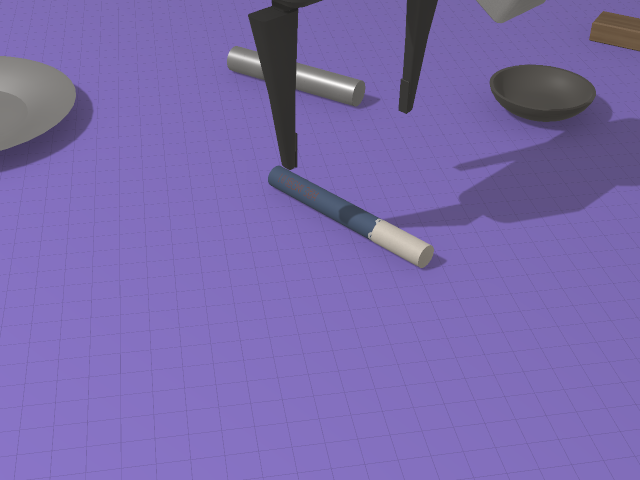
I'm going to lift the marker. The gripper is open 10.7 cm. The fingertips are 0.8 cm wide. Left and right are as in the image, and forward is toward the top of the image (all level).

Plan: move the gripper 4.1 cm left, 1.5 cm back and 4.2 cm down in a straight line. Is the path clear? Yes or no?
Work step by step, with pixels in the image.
Path of the gripper's tip: (350, 137) to (289, 201)
Height above the table: 5.6 cm to 1.4 cm
Nothing is in the way.
Answer: Yes
